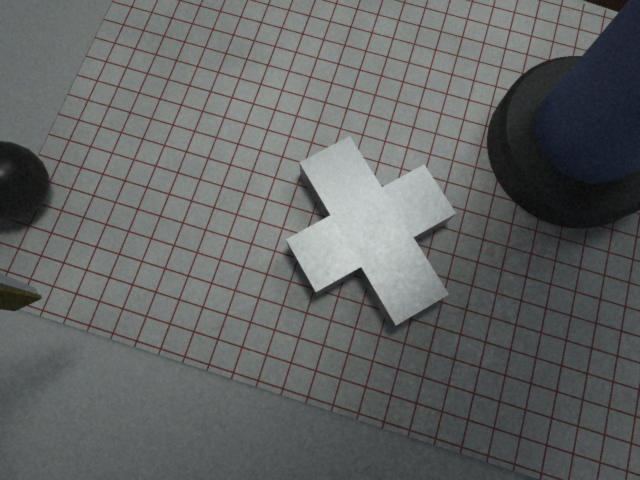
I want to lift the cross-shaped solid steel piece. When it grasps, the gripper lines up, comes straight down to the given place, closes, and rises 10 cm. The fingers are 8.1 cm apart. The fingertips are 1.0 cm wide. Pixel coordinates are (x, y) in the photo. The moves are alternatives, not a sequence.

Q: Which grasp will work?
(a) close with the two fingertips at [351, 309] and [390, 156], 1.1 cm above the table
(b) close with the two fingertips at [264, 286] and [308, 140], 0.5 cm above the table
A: (a)

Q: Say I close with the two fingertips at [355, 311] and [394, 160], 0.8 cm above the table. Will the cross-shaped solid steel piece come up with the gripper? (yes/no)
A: yes

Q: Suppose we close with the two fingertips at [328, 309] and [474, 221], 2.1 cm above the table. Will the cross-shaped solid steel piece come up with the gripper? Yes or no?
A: No
